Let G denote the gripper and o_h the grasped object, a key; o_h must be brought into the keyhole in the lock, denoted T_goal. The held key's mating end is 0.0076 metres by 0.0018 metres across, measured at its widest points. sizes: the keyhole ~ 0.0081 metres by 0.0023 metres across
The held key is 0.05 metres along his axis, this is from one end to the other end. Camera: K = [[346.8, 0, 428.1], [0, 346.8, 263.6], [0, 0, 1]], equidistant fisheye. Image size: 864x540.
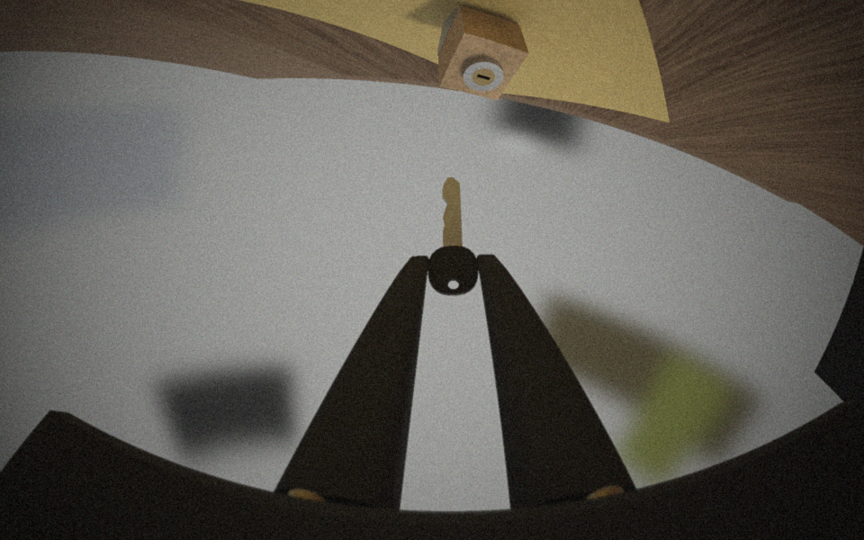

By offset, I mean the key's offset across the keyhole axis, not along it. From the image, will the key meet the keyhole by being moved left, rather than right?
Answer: No
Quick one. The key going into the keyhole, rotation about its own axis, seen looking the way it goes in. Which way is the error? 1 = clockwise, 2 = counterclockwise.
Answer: 2
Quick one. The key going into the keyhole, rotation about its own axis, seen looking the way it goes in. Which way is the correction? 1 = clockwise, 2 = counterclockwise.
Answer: 1
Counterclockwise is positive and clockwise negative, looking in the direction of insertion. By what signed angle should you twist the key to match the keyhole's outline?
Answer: -21°
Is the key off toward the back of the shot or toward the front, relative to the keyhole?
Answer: Toward the front
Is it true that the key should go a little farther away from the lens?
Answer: Yes
